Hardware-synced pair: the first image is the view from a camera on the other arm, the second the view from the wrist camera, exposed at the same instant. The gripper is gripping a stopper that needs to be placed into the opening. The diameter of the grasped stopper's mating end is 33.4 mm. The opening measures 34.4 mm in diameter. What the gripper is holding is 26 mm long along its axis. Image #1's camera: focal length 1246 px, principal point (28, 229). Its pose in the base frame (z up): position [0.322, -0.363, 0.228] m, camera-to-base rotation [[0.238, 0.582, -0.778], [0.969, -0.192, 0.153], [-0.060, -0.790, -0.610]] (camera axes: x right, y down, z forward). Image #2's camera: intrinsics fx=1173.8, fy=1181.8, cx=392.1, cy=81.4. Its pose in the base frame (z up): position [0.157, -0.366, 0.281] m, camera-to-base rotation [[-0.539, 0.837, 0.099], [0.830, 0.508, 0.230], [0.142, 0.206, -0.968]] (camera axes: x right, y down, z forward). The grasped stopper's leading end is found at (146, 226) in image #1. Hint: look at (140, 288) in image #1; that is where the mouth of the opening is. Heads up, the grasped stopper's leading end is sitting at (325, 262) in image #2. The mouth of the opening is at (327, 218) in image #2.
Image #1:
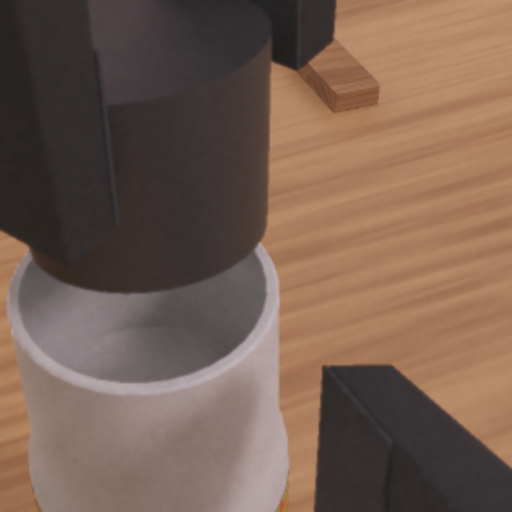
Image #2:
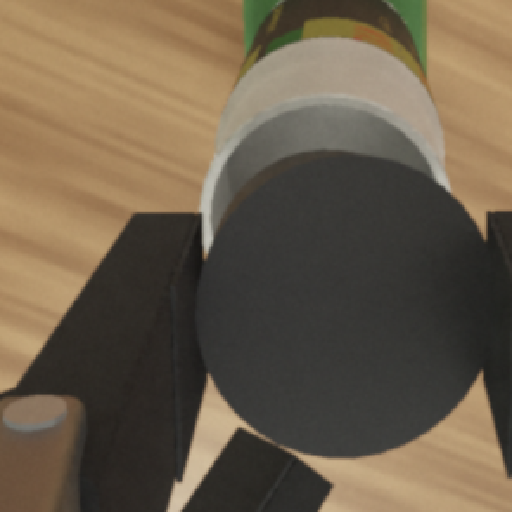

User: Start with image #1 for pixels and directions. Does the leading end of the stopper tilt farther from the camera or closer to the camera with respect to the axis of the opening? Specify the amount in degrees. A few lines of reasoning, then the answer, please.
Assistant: If it were straight, the stopper would be seen about 48° from end-on
It's seen about 59° from end-on
Its back end leans 59 - 48 = 11° farther from the camera, so its leading end points closer to the camera
Final answer: closer, 11°

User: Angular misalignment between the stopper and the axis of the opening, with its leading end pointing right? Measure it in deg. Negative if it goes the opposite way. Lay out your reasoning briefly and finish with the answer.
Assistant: Leading end at (146, 226)
20 mm back along its center line: (128, 86)
If it were straight, that would be at (135, 102)
The difference has a component of 5.2 px left
At about 8.28 px/mm, that's 5.2 / 8.28 = 0.6 mm
Its back end leans asin(0.6 / 20) = 2° that way, so its leading end points right
Final answer: 2

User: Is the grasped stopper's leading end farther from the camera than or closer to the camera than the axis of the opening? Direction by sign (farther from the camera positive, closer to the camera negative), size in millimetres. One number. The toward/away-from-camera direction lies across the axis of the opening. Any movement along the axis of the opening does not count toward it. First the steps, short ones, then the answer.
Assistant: Image #1: leading end at (146, 226), opening at (140, 288)
Image #2: leading end at (325, 262), opening at (327, 218)
Let g be the gap along the axis, d the offset away from image #1's camera, and s the offset to the right in image #1
s ≈ 1.5 mm
In image #1 it looks 7.9 mm out along the axis: 0.71 g + 0.71 d = 7.9
In image #2 it looks 6.0 mm out along the axis: 0.32 g - 0.68 d + 0.66 s = 6.0
Solving: g = 12.6 mm, d = -1.4 mm
Final answer: -1.4

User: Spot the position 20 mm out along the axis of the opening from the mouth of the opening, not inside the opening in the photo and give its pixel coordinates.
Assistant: (129, 177)

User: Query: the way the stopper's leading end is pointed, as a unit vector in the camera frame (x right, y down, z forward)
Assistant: [0.16, 0.85, 0.50]

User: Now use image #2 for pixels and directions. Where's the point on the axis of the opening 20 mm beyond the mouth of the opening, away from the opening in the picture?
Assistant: (324, 268)

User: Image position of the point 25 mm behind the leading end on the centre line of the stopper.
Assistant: (349, 305)

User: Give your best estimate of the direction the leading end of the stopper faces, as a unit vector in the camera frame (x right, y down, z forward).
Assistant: [-0.17, -0.05, 0.99]

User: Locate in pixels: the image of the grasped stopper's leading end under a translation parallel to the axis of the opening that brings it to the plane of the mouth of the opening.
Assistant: (326, 232)

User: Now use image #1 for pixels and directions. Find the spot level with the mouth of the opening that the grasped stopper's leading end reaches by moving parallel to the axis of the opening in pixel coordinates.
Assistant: (152, 294)

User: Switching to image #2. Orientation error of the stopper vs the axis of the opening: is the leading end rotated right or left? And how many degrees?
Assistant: left, 7°
